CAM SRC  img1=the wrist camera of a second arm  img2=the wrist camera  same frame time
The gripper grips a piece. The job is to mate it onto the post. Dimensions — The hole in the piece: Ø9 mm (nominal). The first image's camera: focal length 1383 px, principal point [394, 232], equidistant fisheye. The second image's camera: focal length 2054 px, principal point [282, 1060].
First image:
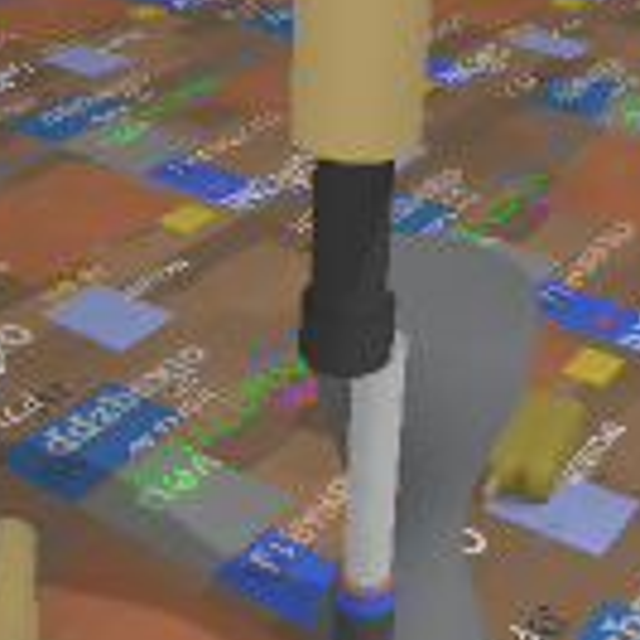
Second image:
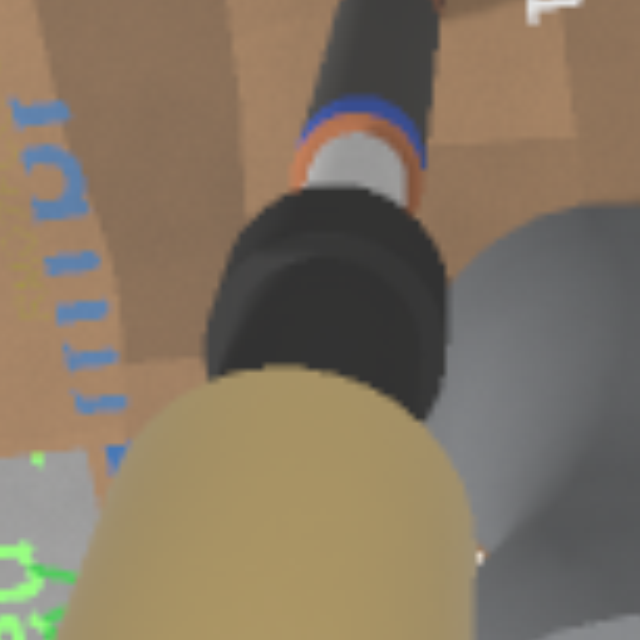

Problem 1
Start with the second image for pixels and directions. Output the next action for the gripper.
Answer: Move the piece 7.2 mm farther from the camera. Then push it straight on.
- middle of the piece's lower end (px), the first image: [345, 352]
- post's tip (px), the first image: [380, 340]
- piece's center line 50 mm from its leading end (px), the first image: [359, 61]
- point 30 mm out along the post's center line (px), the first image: [390, 175]
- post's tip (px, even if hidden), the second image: [315, 404]
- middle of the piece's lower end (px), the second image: [335, 301]
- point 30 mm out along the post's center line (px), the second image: [277, 602]
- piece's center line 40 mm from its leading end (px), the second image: [285, 566]
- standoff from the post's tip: 0.2 mm
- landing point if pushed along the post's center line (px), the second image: [335, 301]
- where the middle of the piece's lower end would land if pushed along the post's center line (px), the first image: [345, 353]
